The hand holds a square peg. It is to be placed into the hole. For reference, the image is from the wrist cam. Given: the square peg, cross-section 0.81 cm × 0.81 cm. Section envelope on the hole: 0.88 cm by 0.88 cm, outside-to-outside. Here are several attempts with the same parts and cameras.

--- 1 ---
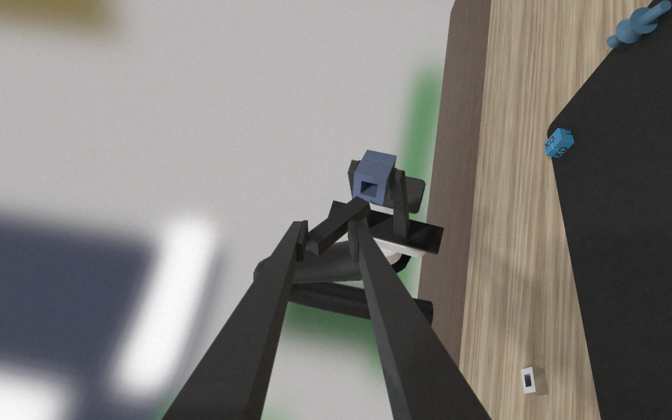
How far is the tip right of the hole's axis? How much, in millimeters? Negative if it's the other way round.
1
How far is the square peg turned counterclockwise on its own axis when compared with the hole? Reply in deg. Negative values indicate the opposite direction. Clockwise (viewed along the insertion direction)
0
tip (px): (362, 205)

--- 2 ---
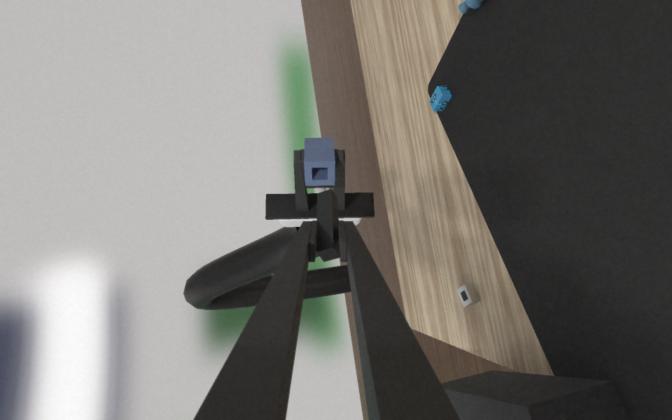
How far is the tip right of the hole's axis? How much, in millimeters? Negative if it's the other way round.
4
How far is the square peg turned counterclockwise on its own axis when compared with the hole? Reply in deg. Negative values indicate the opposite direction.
23
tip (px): (327, 196)

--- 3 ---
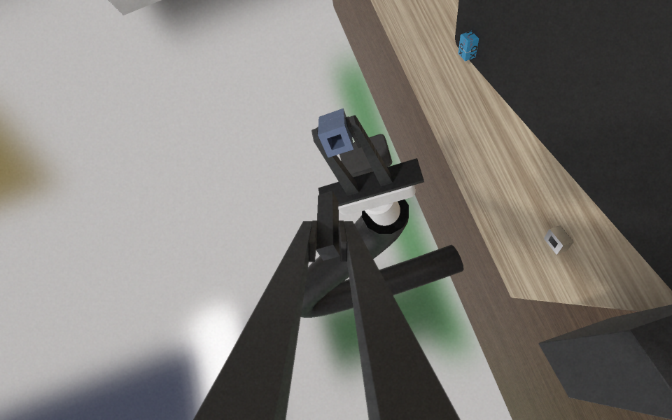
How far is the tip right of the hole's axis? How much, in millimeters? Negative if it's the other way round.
-5
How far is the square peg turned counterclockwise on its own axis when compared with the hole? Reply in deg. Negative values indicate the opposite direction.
2
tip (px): (328, 198)

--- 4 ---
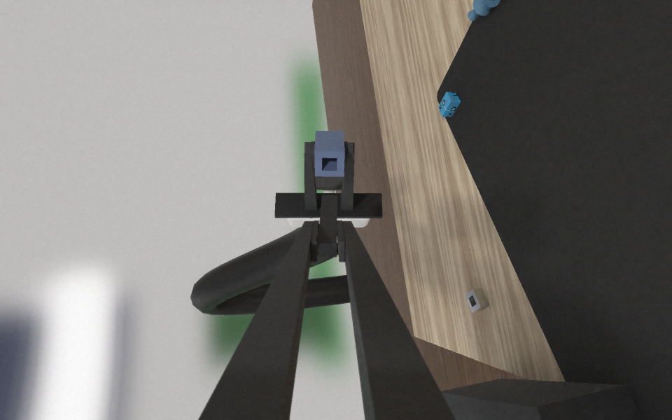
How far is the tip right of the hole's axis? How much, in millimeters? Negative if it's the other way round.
0
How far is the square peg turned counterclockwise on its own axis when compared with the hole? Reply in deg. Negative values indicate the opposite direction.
1
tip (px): (329, 201)
